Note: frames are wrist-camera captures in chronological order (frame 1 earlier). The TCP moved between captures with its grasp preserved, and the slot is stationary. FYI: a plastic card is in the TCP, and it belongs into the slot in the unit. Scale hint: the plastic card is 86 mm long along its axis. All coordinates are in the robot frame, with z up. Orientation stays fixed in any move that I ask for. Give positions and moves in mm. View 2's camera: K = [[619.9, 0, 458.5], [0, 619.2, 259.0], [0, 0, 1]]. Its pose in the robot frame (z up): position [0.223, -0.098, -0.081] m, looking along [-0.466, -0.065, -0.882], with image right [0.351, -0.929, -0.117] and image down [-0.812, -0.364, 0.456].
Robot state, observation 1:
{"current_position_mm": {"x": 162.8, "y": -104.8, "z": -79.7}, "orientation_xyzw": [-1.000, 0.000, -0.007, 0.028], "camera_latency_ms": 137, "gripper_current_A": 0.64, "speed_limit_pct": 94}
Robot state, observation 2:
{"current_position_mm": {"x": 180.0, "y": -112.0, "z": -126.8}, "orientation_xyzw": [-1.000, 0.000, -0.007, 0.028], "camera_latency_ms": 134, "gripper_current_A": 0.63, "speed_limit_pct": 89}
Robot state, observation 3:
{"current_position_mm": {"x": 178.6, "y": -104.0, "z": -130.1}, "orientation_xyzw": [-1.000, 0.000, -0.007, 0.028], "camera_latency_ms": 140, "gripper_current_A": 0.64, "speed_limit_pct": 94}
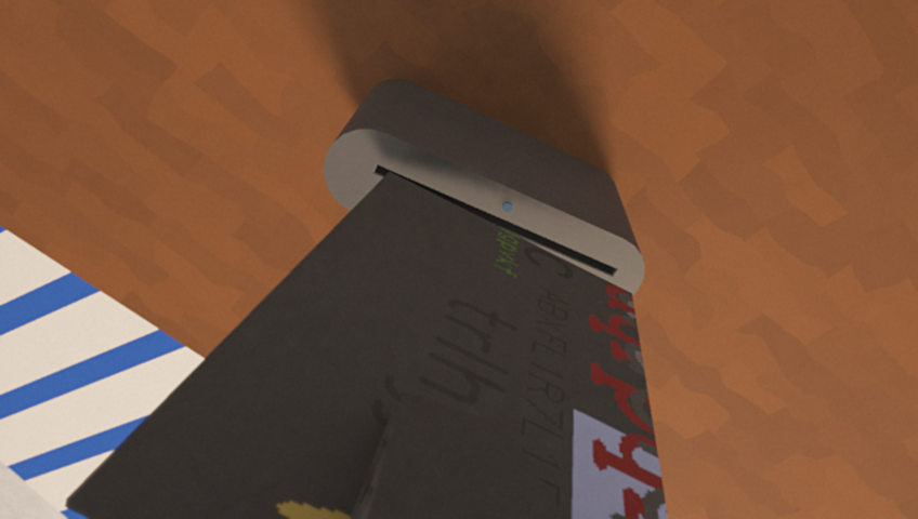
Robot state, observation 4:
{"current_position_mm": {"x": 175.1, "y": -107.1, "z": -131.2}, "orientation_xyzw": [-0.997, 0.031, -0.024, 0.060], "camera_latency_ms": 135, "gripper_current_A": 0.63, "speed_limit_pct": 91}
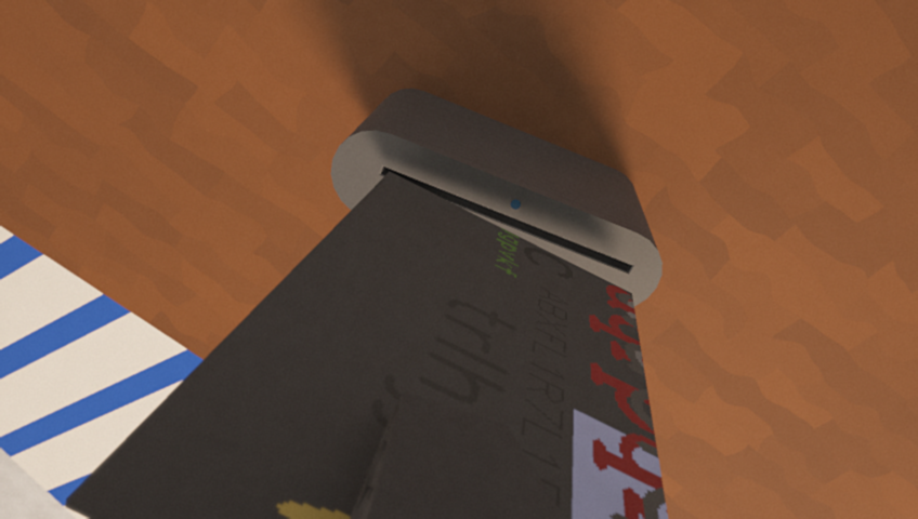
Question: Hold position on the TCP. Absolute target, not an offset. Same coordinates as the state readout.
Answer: {"x": 175.1, "y": -107.1, "z": -131.2}
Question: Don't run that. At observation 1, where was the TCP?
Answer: {"x": 162.8, "y": -104.8, "z": -79.7}
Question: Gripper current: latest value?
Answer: 0.63 A
